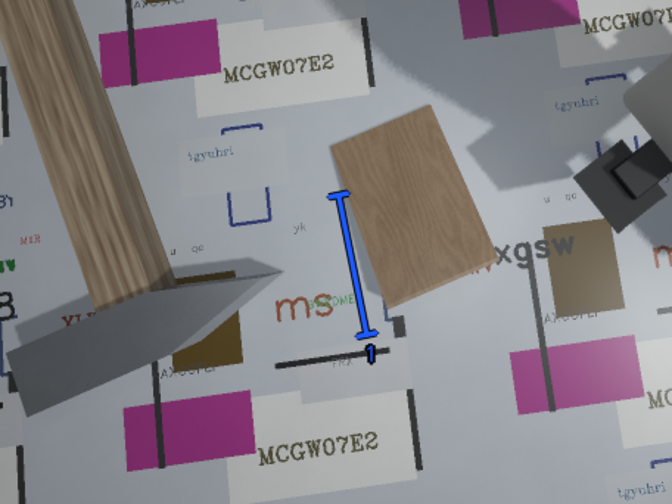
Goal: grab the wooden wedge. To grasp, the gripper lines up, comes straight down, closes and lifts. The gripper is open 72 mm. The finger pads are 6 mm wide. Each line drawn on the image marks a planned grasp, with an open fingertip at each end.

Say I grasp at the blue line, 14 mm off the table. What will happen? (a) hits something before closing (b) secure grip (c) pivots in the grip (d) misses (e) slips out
d
